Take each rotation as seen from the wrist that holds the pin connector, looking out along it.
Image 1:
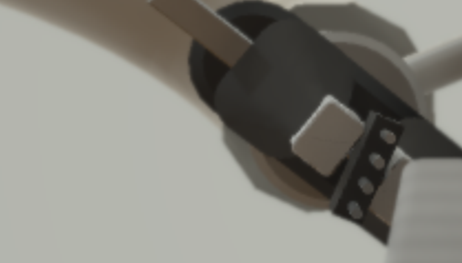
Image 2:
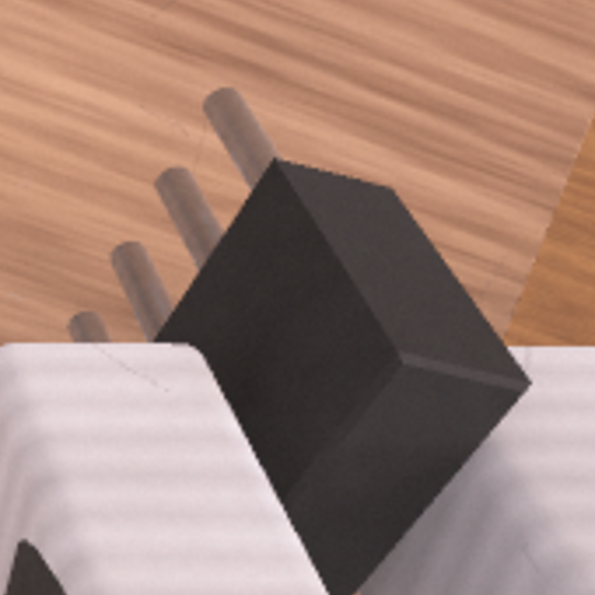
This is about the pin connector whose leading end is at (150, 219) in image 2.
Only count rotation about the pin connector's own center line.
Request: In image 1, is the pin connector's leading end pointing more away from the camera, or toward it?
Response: toward

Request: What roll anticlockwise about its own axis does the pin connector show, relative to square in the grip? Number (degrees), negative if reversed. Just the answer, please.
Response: -15
